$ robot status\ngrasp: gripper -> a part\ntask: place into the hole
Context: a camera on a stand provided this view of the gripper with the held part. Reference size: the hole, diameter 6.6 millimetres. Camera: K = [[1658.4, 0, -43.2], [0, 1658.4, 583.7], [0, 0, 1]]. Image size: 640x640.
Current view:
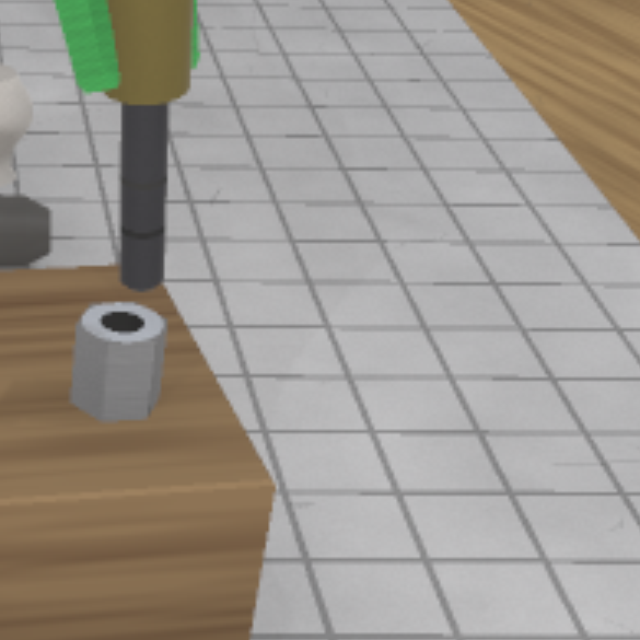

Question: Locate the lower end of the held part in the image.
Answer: (141, 283)
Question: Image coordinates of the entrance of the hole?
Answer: (122, 322)
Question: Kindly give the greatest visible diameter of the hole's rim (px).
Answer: 45 px
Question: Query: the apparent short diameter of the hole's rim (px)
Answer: 21 px
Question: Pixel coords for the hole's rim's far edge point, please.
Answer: (123, 311)
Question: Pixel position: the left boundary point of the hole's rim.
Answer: (99, 320)
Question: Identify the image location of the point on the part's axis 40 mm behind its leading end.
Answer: (146, 10)
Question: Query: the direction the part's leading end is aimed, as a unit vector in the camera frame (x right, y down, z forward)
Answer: [0.06, 0.74, 0.67]
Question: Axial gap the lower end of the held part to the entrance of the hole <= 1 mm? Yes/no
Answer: no
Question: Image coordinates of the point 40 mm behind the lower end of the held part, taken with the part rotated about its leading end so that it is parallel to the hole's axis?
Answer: (170, 0)
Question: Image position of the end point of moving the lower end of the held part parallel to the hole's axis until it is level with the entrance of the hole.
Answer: (136, 334)
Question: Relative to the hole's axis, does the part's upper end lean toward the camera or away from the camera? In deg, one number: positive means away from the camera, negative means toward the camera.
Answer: -5.2
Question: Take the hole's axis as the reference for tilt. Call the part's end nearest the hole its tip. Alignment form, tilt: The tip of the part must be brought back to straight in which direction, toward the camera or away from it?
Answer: The tip must be brought back 5.2° toward the camera.
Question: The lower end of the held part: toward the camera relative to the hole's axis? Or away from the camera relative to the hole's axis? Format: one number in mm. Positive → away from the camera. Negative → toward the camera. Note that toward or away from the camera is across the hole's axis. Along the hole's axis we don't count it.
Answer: -3.3
